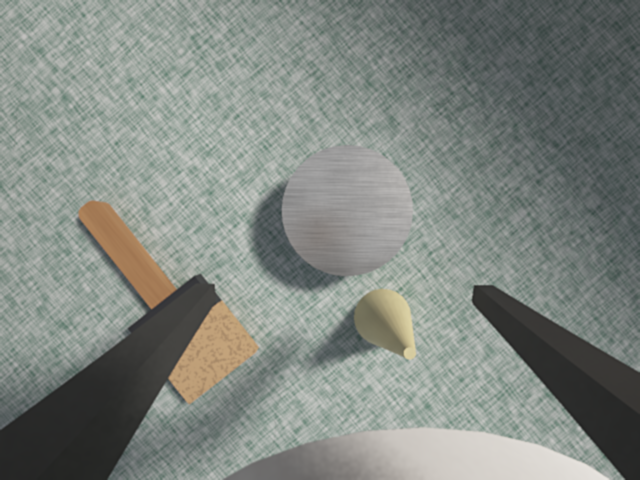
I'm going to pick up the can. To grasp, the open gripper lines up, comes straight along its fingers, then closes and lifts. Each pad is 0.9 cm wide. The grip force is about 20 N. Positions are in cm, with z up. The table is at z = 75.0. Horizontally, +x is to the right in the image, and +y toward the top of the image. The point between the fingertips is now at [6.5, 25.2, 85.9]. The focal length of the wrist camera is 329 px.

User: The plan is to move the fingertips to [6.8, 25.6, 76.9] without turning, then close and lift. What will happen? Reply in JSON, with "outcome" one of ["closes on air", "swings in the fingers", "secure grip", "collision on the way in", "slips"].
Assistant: {"outcome": "slips"}

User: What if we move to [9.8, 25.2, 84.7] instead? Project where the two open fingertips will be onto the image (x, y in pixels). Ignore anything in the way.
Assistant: [296, 287] and [532, 288]

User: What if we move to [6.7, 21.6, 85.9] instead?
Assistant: [221, 375] and [477, 376]

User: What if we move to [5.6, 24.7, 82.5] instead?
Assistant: [218, 289] and [425, 290]

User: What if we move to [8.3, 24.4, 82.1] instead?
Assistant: [271, 293] and [473, 294]
